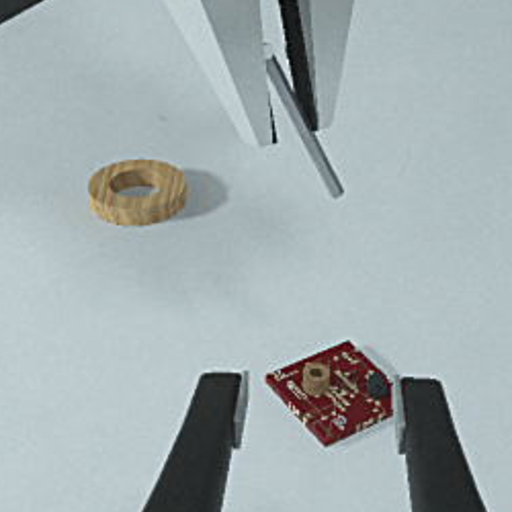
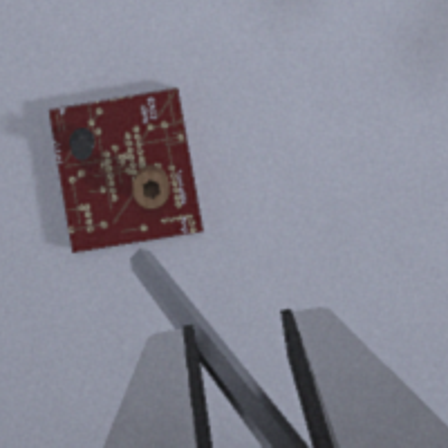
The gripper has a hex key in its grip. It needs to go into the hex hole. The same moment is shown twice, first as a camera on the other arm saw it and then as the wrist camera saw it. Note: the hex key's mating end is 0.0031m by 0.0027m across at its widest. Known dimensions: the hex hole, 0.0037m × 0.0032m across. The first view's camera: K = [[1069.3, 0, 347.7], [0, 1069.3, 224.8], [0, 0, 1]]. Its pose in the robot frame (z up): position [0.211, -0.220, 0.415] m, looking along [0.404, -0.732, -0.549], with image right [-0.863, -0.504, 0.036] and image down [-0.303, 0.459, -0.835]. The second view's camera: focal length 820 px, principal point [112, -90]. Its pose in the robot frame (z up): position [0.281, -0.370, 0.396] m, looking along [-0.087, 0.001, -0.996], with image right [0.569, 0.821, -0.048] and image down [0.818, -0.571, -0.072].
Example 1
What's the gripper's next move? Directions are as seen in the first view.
Tilt the hex key's back end 25 degrees right, pivoting on its tip. Move the hex key 3.7 mm left and 5.1 mm to the far side. Then push it straight in.
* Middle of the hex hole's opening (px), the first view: [316, 372]
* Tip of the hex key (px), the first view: [338, 194]
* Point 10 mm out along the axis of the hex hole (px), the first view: [317, 341]
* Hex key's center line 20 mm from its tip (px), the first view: [299, 120]
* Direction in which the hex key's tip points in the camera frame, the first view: [0.39, 0.76, 0.52]
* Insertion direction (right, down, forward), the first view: [-0.04, 0.84, 0.55]
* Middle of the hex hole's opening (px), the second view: [150, 189]
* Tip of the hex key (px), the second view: [140, 259]
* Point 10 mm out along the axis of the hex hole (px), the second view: [150, 204]
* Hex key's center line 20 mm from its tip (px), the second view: [217, 358]
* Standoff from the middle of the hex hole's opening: 55.5 mm
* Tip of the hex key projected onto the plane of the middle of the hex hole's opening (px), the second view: [144, 156]
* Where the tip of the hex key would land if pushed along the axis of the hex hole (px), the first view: [331, 386]
